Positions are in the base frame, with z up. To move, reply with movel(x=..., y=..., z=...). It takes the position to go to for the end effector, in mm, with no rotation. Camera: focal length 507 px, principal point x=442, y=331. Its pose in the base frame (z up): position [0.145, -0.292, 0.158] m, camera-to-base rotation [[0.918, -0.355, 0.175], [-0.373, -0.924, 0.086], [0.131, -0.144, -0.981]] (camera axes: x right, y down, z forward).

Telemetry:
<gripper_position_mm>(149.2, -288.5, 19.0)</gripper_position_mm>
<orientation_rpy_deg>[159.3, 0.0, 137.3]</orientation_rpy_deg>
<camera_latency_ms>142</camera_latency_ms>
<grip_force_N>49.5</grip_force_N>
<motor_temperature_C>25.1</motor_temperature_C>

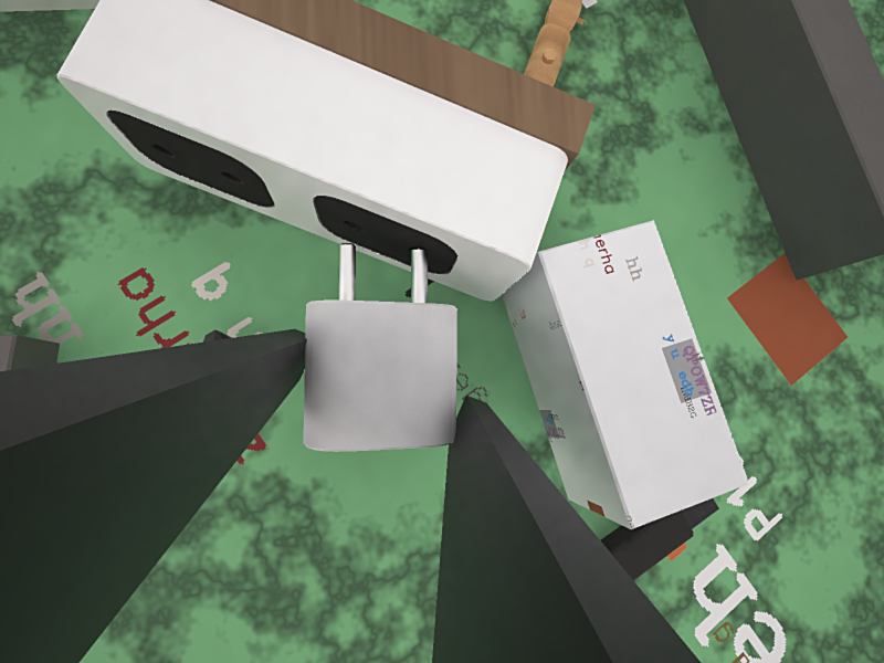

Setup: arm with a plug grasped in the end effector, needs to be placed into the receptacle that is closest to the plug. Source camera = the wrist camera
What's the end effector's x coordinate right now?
149.2
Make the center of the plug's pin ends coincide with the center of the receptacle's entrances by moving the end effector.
movel(x=151.1, y=-284.7, z=12.4)
